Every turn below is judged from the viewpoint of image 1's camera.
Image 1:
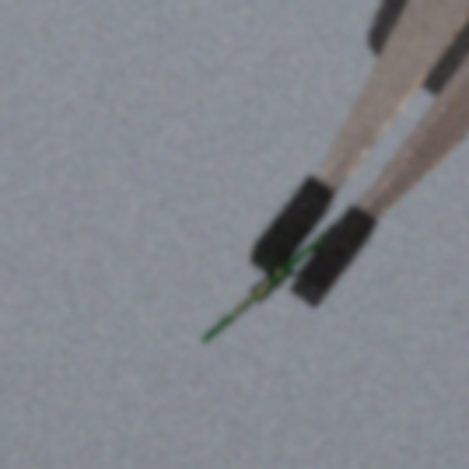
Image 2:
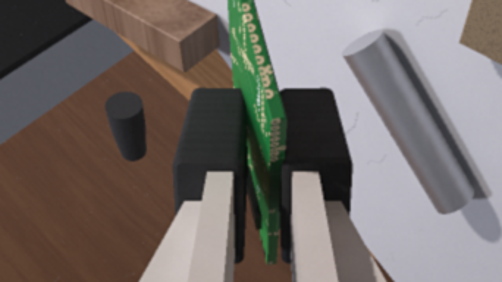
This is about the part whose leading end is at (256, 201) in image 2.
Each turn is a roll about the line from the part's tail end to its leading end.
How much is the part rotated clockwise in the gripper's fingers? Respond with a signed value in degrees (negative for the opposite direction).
+13
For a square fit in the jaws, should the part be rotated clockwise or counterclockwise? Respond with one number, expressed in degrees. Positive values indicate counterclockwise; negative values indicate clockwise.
+13
